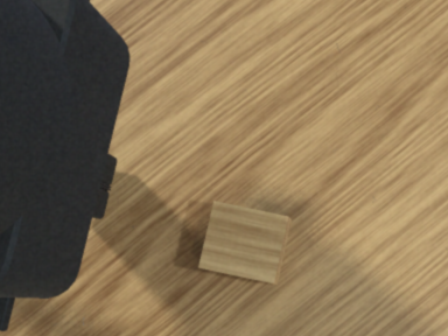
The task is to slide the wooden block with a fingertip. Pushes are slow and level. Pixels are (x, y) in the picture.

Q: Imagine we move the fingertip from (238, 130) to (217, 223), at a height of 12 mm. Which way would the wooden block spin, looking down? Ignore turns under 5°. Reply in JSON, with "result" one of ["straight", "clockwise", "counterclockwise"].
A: {"result": "counterclockwise"}

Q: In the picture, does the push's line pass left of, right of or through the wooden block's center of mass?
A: Left of it

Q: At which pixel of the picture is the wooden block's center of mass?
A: (246, 243)
